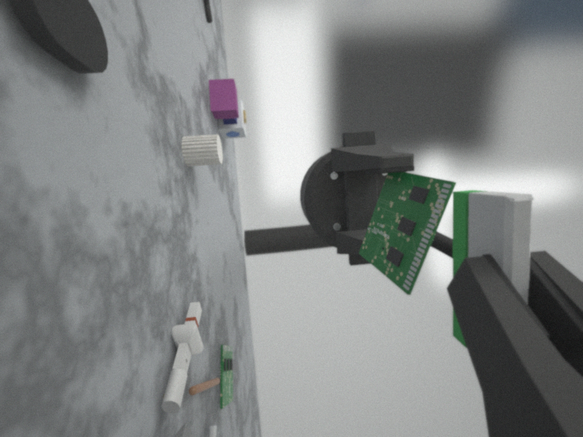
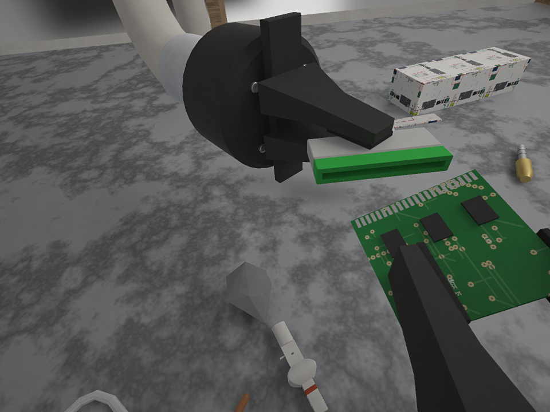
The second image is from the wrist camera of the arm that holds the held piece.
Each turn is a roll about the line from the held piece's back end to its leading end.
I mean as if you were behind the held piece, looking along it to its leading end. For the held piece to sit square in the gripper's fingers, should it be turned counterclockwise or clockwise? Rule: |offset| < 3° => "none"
clockwise

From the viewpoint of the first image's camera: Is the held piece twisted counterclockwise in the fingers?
no

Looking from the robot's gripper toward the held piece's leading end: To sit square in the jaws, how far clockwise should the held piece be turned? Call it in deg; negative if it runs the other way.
+20
